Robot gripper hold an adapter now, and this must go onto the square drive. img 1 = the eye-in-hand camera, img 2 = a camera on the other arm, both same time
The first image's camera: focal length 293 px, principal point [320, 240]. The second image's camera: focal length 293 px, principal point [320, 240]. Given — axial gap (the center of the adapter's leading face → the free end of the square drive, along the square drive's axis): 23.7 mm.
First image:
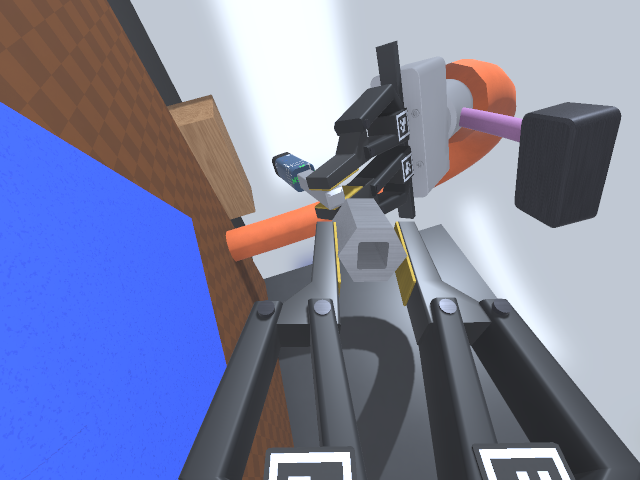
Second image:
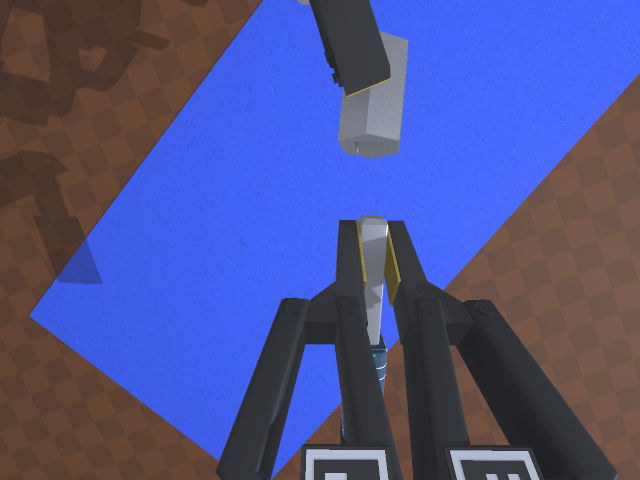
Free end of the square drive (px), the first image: [337, 199]
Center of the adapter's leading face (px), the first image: [358, 220]
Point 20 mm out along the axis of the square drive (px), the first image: [356, 211]
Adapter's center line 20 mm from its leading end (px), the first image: [366, 239]
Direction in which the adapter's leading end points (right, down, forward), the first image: [-0.02, -0.41, 0.91]
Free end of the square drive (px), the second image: [372, 217]
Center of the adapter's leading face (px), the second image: [369, 147]
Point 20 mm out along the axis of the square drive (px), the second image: [376, 158]
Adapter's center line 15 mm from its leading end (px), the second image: [373, 104]
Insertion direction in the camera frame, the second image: [-0.01, 0.96, 0.28]
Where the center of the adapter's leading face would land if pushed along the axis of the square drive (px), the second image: [365, 216]
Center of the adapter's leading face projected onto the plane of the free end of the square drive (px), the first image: [335, 204]

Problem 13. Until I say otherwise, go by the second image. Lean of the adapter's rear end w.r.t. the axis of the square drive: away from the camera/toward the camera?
Away

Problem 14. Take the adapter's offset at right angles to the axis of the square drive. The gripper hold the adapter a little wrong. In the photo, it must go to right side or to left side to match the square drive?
Right side

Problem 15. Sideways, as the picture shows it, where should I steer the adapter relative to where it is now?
Further right

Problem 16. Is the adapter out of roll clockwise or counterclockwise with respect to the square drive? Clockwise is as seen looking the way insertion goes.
Clockwise

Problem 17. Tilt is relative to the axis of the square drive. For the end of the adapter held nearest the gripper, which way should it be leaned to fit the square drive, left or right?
left

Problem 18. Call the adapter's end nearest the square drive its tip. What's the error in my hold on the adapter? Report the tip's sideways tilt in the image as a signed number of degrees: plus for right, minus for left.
-2°

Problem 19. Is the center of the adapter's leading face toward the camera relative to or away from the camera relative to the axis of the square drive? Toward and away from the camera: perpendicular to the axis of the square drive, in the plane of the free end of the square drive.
Away
